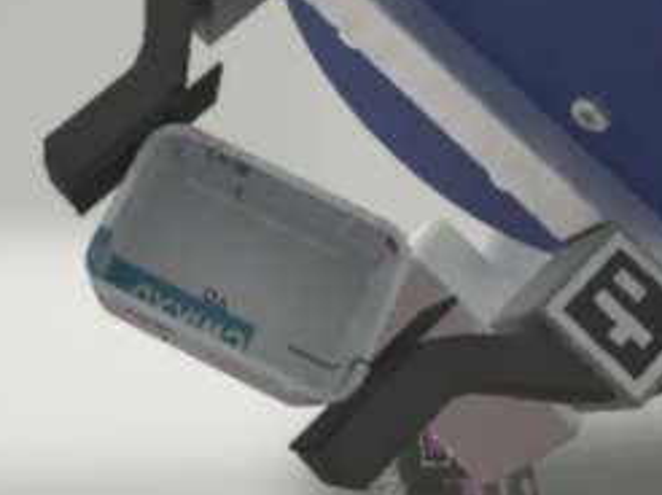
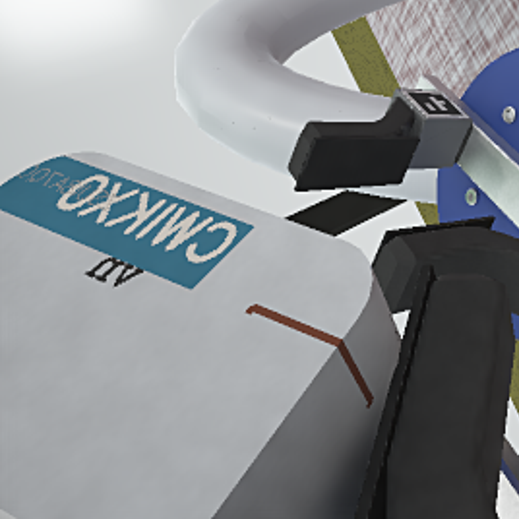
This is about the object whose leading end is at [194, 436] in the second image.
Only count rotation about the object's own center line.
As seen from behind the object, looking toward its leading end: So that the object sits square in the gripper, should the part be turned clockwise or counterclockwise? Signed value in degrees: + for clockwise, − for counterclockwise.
-21
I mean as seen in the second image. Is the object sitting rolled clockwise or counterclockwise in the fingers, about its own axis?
clockwise
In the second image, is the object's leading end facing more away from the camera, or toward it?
away
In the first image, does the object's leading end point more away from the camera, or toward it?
toward
